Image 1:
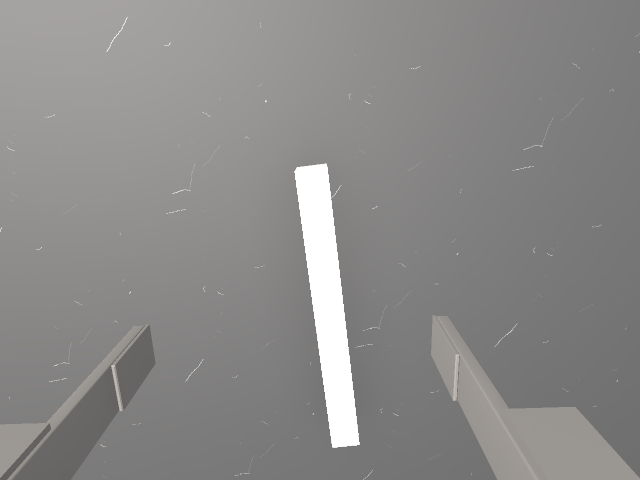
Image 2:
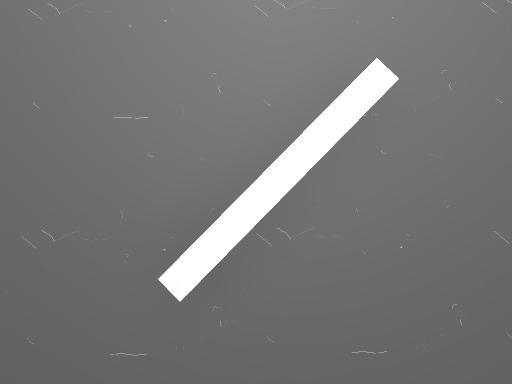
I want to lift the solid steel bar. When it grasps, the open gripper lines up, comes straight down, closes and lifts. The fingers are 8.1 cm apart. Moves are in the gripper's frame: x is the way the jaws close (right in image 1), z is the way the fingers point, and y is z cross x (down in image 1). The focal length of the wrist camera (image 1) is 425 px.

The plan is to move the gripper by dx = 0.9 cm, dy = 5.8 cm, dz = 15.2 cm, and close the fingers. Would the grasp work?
Yes

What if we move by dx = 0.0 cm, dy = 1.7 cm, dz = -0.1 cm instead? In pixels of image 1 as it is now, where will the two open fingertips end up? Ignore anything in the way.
(160, 395) and (430, 387)
